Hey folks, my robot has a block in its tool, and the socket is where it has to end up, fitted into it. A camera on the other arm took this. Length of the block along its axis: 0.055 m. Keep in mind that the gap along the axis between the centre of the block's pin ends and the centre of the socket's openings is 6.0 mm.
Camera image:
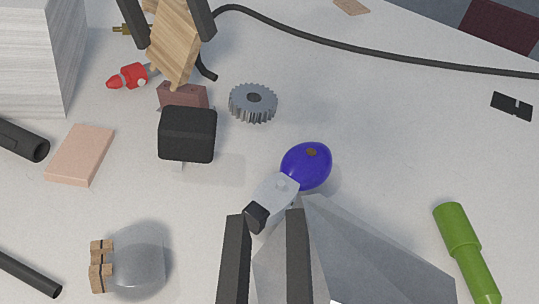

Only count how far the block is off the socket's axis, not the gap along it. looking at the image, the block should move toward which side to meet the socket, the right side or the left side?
the right side
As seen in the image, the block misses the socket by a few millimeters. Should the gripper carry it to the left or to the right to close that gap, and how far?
To the right, 11 mm
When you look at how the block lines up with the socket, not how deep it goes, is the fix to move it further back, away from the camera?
No
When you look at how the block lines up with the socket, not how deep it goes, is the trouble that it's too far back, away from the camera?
Yes
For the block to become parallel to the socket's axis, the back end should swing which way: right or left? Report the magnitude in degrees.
23° left
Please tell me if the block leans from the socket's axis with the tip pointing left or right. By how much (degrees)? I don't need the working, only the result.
23° left
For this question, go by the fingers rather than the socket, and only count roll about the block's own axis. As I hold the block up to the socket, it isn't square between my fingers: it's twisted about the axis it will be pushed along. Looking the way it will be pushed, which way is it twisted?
Clockwise
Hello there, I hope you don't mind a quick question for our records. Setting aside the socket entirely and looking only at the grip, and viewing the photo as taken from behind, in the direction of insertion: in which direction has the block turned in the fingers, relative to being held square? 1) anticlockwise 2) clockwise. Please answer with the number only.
2
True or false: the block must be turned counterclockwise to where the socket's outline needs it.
True
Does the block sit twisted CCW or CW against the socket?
It sits twisted 18° CW.
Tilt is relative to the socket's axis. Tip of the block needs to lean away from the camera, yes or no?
No
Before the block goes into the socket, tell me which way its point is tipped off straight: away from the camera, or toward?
Away
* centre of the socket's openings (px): [180, 87]
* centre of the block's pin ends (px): [162, 79]
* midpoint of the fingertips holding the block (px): [177, 42]
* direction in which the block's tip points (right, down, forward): [-0.35, 0.65, 0.68]
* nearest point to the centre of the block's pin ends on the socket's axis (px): [178, 79]
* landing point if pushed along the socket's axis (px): [164, 87]
